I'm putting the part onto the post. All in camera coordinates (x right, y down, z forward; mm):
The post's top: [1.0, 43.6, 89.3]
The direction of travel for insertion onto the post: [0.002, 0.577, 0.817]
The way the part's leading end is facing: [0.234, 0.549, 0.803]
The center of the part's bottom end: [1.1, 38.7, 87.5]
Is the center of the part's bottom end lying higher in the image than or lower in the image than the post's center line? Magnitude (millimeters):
3.0 mm higher
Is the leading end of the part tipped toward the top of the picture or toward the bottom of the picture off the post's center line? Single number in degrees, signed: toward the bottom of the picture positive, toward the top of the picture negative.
-1
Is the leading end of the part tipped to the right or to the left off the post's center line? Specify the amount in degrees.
13° right
